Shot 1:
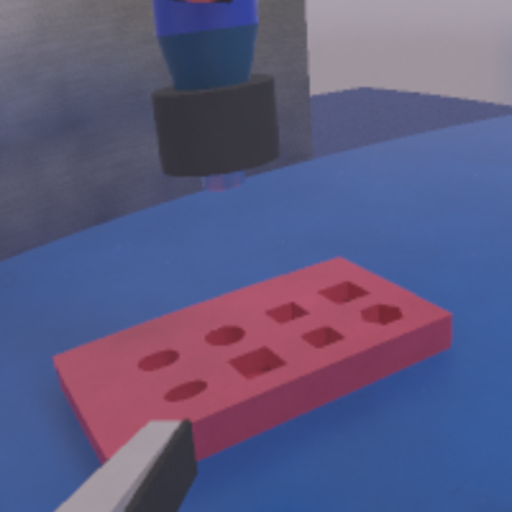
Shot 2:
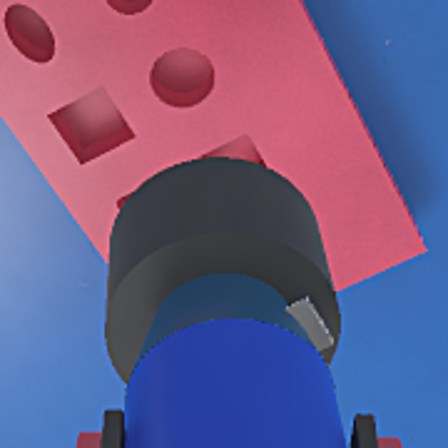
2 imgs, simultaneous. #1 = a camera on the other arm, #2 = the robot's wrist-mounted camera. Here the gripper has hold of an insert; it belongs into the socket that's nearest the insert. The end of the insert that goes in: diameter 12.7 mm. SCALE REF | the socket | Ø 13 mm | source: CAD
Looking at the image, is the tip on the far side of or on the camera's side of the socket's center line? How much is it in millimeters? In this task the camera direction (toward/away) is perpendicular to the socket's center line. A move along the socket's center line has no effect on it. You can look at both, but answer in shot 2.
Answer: 5.9 mm to the far side
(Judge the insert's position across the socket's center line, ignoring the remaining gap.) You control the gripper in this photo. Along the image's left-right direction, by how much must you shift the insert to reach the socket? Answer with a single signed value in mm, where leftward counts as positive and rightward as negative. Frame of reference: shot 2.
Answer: +2.9 mm
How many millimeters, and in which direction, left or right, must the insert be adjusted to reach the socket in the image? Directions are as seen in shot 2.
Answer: 2.9 mm, left
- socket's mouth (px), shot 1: (224, 335)
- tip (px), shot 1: (224, 184)
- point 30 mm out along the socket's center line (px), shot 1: (211, 247)
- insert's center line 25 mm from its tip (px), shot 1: (214, 101)
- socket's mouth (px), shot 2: (182, 78)
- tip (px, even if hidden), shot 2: (212, 227)
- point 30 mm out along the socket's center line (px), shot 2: (188, 148)
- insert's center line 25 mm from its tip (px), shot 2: (221, 313)
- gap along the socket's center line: 48.1 mm
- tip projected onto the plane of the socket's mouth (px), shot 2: (199, 103)
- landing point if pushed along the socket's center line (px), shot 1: (242, 328)
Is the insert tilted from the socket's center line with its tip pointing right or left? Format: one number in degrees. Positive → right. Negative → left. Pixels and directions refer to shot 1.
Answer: 1
